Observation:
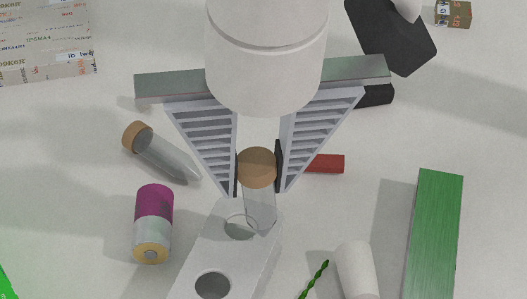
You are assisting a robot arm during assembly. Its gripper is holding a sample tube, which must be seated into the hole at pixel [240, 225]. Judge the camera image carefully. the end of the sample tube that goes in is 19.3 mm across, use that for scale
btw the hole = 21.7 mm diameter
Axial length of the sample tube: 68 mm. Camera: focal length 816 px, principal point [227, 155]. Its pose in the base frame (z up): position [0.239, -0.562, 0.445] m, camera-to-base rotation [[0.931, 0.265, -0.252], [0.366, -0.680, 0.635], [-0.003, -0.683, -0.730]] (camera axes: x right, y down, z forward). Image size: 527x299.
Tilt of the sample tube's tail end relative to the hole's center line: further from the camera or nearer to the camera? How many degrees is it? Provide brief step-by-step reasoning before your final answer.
Tip at [263, 234]
50 mm back along its center line: [257, 182]
If it were straight, that would be at [266, 181]
The difference has a component of 1.5 px nearer to the camera
At about 1.3 px/mm, that's 1.5 / 1.3 = 1.2 mm
Its tail end leans asin(1.2 / 50) = 1° that way, so its tip points further from the camera
=> 1° nearer

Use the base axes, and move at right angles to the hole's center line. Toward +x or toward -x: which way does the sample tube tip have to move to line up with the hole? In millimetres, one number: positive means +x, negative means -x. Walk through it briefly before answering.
Move to the right ≈ -14.4 mm, along [0.95, 0.32, 0.00]
Move further from the camera ≈ 12.0 mm, along [-0.32, 0.95, 0.00]
x: -14.4 × 0.95 + 12.0 × -0.32 = -17.5 mm
=> -17.5

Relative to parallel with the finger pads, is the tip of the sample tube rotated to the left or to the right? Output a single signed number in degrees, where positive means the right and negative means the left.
6

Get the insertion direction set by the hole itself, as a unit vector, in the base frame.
[0.00, 0.00, -1.00]

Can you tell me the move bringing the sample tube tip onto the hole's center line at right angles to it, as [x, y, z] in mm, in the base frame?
[-17.5, 6.7, 0.0]

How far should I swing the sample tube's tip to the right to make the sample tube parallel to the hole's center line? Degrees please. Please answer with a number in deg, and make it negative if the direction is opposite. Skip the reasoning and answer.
-5

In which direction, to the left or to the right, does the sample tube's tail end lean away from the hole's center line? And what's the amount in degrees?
5° left

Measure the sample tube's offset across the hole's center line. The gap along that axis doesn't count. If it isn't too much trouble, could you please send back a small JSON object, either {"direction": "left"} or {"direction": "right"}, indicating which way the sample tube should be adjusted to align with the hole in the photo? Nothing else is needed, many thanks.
{"direction": "left"}

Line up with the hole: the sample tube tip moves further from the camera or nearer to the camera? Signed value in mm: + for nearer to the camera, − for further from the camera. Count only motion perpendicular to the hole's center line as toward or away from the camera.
-12.0

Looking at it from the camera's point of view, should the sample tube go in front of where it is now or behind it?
behind

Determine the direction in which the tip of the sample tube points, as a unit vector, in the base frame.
[0.08, 0.05, -1.00]

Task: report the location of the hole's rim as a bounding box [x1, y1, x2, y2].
[224, 212, 257, 239]

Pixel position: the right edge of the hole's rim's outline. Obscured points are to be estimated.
[257, 226]

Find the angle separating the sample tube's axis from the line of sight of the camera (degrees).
37

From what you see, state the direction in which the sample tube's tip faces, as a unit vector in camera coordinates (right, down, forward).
[0.10, 0.67, 0.74]

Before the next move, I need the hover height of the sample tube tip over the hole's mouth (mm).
7.6

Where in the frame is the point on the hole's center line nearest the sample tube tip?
[241, 218]

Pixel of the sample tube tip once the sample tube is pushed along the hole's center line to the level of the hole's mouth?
[263, 241]

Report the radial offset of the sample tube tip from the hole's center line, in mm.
18.8
